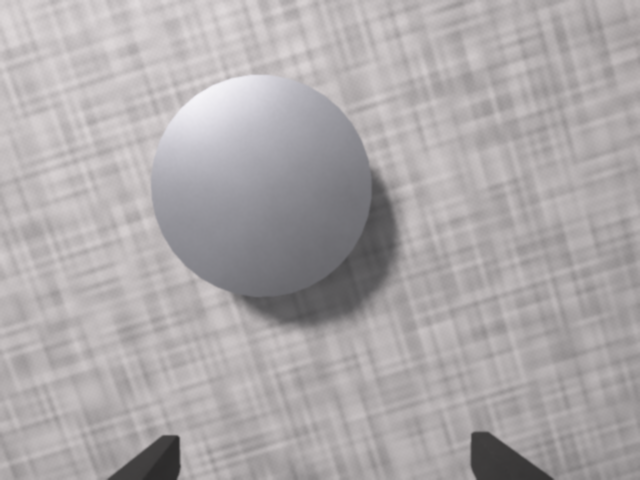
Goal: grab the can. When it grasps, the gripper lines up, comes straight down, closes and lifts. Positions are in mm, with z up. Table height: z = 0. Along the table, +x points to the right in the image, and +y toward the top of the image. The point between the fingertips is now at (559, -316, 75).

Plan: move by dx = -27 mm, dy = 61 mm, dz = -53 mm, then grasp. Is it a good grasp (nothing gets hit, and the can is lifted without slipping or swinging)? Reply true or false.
true

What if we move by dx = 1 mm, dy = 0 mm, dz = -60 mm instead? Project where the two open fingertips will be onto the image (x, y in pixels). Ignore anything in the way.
(222, 379) and (427, 377)
